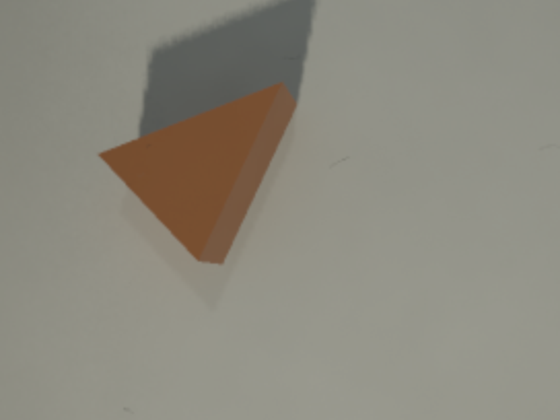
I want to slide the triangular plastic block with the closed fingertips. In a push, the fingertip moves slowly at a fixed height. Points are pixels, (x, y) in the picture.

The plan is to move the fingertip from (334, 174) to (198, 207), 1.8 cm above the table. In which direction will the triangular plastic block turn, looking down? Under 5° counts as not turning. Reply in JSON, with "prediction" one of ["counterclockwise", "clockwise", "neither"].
{"prediction": "clockwise"}

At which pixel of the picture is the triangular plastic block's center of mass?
(206, 172)
